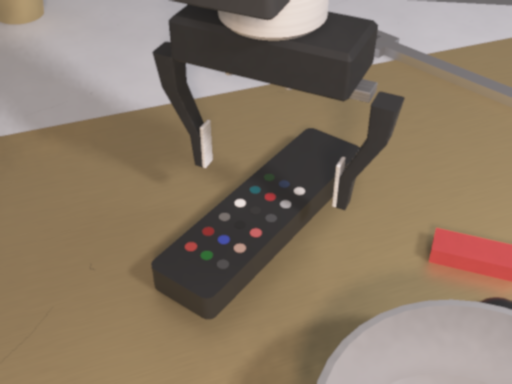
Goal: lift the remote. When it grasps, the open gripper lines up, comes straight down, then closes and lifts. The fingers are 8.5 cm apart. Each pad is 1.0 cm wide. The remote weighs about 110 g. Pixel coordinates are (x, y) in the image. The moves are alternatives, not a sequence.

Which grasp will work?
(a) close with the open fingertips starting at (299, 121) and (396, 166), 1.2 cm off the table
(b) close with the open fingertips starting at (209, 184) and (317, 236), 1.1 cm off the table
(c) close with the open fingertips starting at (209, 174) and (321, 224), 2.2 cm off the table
(b)

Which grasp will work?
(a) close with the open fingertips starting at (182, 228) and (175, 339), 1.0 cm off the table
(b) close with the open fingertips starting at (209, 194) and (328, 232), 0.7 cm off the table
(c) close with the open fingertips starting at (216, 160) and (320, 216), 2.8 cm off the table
(b)

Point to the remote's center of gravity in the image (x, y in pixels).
(266, 211)

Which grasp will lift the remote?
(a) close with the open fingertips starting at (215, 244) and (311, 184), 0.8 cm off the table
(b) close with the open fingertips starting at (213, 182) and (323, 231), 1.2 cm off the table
(b)
